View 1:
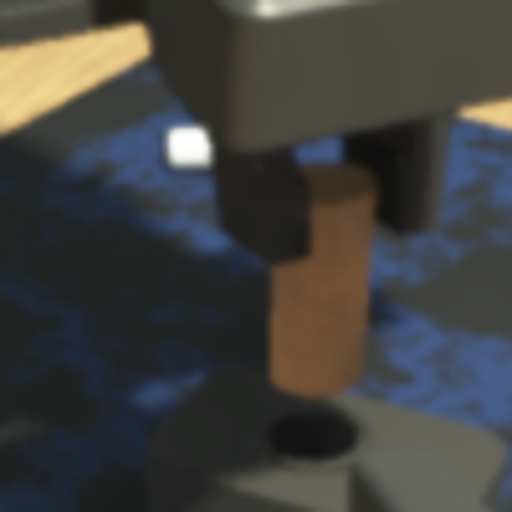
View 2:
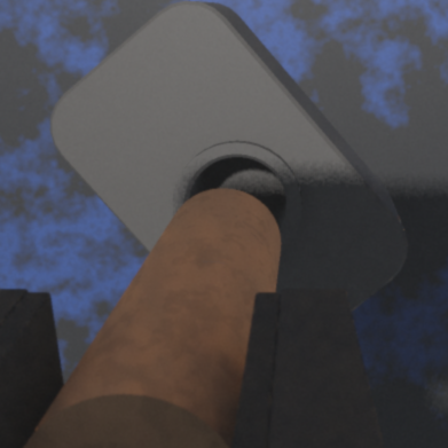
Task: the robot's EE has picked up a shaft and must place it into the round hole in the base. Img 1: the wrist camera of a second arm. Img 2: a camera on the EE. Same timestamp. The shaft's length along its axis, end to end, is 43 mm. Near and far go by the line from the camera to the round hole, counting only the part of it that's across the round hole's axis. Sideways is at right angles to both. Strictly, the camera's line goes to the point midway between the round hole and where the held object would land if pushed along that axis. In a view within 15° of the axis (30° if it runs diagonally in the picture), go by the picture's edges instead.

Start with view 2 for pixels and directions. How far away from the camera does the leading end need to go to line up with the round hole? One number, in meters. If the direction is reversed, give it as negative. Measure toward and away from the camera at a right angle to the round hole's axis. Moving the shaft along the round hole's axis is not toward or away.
0.0001
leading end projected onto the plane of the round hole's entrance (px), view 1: x=311, y=434
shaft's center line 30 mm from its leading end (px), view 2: x=173, y=382
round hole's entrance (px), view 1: x=312, y=434
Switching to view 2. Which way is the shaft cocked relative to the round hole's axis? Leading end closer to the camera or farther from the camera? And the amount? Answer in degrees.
closer, 1 degree
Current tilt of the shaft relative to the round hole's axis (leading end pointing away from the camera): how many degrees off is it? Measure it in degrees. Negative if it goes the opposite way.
-1
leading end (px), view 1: x=315, y=372
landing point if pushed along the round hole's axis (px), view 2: x=237, y=206
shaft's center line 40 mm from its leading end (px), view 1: x=326, y=195
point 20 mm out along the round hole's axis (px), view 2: x=217, y=257
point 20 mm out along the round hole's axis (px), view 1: x=317, y=354
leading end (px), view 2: x=223, y=243
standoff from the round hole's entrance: 0.0156 m
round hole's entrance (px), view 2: x=237, y=206
